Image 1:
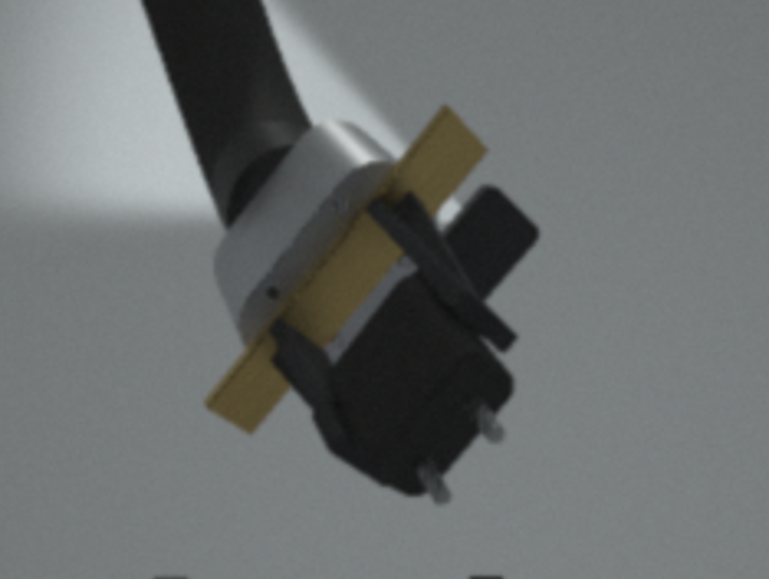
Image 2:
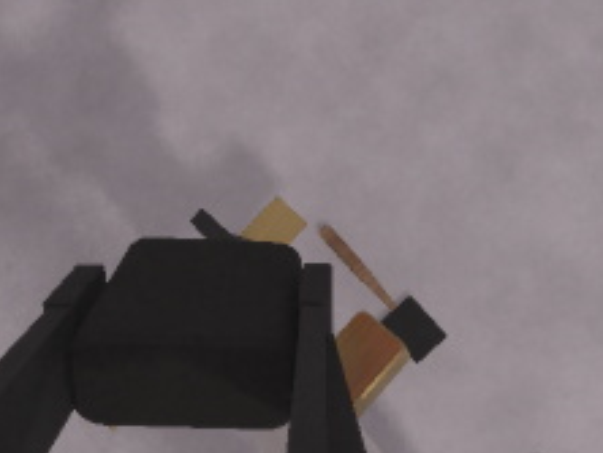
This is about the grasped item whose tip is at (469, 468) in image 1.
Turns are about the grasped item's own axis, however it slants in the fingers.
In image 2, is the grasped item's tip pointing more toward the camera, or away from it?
away
